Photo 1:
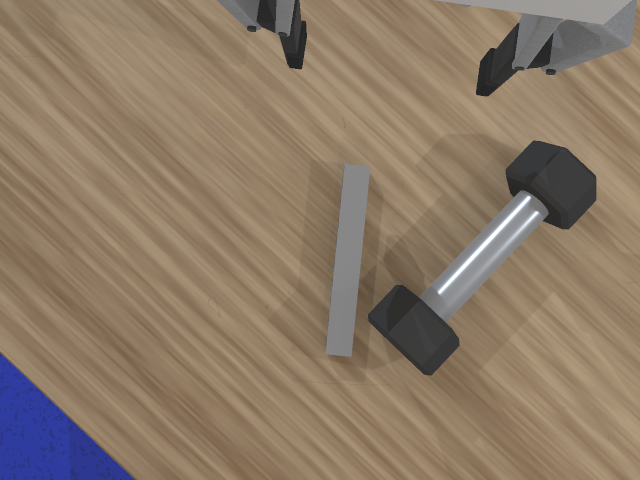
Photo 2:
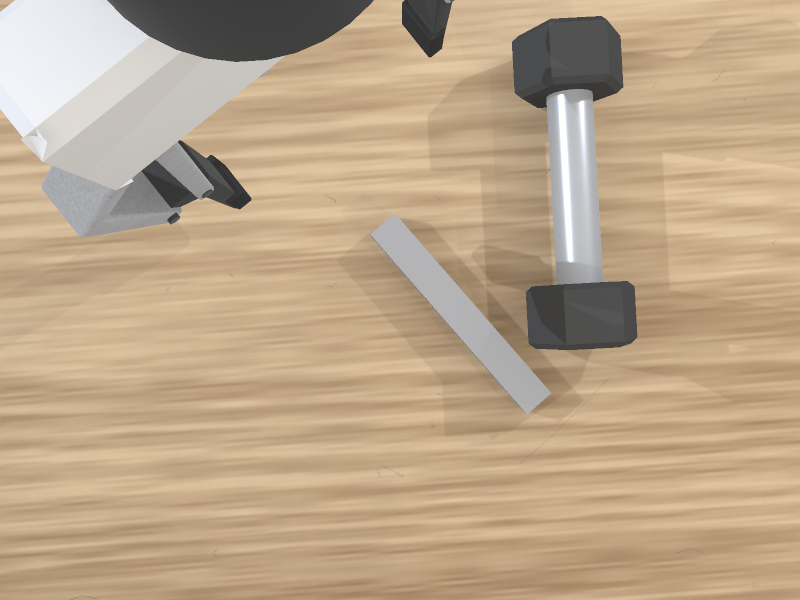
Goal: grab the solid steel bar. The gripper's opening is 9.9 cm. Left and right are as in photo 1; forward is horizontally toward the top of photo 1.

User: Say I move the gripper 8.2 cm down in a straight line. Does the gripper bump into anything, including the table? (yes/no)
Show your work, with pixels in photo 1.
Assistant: Path of the gripper's tip: (391, 65) to (378, 102)
Height above the table: 9.2 cm to 1.1 cm
Nothing is in the way.
Answer: no
